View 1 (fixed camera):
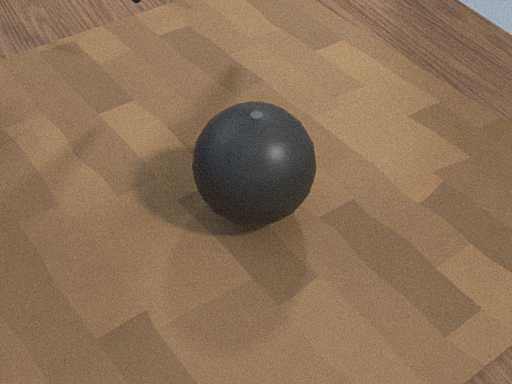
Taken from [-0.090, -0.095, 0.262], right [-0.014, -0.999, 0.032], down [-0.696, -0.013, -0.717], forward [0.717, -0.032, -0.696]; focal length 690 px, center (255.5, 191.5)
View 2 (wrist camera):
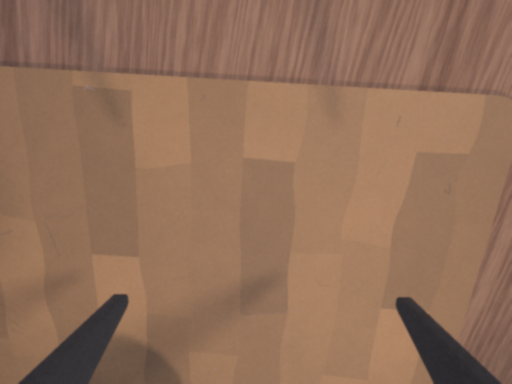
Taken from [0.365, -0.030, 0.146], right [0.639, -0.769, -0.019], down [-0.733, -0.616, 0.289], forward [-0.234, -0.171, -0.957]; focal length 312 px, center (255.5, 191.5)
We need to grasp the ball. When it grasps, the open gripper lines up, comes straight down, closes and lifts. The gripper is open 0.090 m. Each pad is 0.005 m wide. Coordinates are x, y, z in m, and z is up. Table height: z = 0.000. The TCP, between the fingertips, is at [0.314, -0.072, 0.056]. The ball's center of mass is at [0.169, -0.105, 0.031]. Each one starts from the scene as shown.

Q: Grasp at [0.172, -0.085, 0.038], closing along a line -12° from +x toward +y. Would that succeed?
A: No

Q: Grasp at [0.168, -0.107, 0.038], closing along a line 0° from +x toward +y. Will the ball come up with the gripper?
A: Yes.

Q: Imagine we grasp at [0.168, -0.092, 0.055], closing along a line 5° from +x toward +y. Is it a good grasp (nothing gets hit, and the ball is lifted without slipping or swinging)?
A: No.

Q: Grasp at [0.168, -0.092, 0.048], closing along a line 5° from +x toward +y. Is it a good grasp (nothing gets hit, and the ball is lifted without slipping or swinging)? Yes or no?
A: No

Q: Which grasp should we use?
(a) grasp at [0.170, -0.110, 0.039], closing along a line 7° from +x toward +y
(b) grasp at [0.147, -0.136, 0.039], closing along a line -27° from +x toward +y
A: (a)

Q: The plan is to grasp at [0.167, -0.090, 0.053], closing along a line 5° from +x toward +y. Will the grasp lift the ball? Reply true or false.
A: false

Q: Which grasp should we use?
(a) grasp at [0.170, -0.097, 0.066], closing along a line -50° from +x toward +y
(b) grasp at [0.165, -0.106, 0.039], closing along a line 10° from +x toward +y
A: (b)
